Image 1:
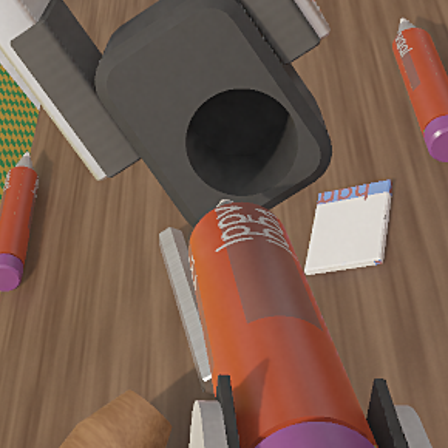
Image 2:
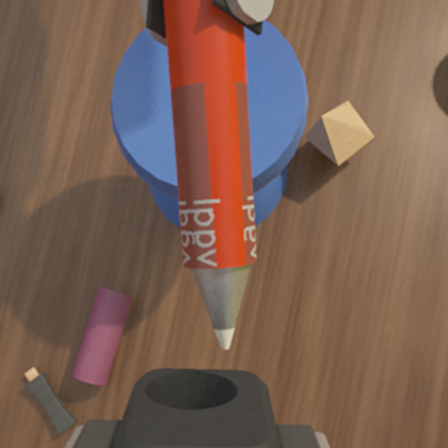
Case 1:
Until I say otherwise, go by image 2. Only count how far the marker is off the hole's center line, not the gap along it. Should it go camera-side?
Yes.
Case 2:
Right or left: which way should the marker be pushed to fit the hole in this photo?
It should be pushed to the left.
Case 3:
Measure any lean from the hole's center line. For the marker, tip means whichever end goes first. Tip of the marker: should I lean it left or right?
Left.
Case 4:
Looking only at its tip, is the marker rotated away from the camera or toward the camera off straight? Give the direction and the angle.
Toward the camera, 3°
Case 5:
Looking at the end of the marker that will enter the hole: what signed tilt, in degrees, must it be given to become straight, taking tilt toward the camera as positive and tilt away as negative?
-3°
